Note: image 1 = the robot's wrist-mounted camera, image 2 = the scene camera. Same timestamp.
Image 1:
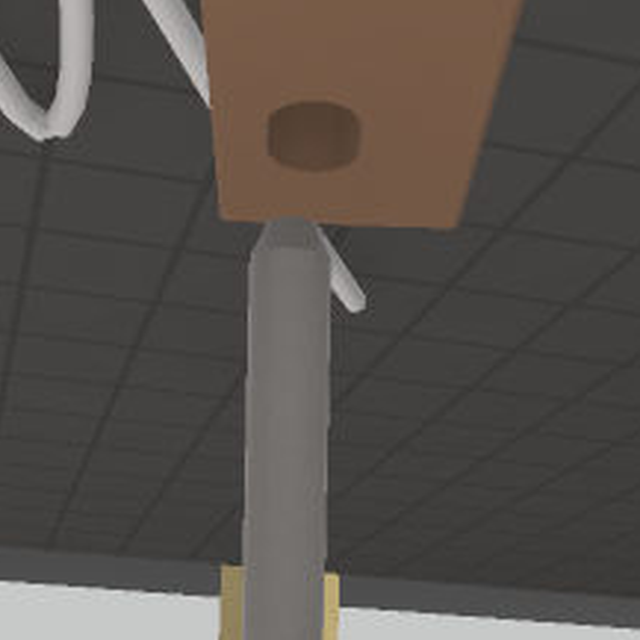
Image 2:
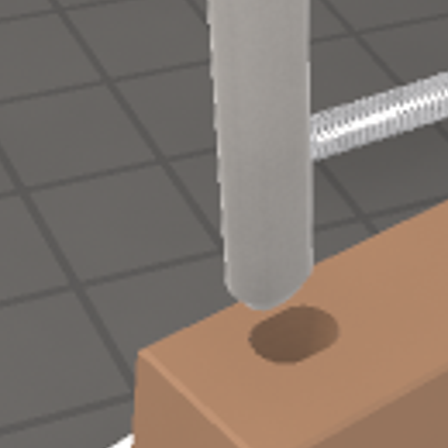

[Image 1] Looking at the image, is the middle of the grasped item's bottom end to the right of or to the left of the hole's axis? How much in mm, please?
left, 2 mm

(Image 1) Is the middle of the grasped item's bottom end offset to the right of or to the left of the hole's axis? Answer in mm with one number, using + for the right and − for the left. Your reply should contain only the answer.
-2

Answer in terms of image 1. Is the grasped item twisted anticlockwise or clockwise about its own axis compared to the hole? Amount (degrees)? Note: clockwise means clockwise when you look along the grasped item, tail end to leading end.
clockwise, 3°

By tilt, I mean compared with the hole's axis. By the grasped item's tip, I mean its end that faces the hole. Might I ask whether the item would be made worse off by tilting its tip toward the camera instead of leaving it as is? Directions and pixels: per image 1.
Yes

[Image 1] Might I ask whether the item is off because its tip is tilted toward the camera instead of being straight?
Yes

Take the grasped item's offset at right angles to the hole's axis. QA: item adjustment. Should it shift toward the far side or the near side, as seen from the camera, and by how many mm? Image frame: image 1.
Near side, 4 mm

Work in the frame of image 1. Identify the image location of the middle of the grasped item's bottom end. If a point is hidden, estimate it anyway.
(290, 227)

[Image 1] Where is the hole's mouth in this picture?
(313, 138)

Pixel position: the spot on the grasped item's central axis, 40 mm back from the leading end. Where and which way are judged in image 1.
(282, 605)

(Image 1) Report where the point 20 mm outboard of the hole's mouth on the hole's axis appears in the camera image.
(308, 322)

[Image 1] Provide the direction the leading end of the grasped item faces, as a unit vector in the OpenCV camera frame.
[0.02, -1.00, -0.02]

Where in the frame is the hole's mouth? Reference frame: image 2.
(294, 334)

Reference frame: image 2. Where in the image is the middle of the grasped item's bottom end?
(270, 293)

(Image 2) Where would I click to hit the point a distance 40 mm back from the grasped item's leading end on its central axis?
(261, 78)

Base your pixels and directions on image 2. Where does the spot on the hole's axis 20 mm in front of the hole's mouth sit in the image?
(308, 227)

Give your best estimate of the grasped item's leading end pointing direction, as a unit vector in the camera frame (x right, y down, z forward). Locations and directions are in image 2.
[0.05, 0.75, 0.66]

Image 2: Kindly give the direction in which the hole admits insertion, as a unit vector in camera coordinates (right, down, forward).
[-0.07, 0.82, 0.57]

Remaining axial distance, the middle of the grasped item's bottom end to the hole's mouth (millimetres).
8 mm

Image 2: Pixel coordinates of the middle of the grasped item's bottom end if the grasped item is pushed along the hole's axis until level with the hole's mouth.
(265, 335)

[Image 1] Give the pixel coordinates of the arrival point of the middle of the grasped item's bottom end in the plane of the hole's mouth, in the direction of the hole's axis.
(292, 155)

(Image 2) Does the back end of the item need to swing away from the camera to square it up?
Yes

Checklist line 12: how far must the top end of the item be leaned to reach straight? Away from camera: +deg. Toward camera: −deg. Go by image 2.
7°
